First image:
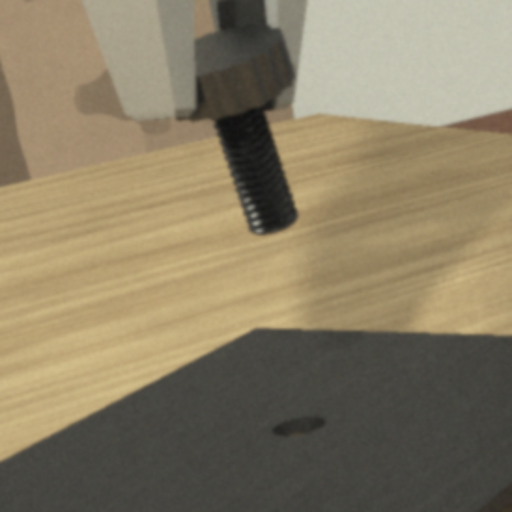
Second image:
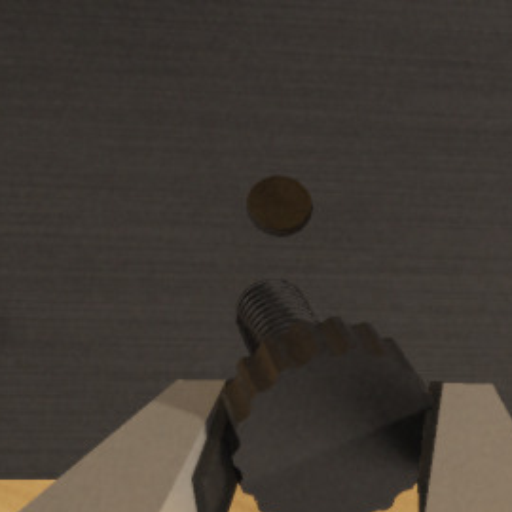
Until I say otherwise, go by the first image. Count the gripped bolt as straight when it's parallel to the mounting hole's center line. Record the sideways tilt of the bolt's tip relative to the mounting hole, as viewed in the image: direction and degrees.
Right, 7°
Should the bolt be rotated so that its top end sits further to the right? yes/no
yes
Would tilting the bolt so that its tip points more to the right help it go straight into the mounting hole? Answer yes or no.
no
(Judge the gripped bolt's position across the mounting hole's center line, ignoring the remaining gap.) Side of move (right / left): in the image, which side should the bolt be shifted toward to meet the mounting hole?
Left
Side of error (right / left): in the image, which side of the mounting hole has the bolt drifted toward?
Right
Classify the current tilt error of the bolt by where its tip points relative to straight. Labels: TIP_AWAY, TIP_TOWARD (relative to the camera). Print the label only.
TIP_AWAY
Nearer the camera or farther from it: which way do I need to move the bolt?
Farther from it.
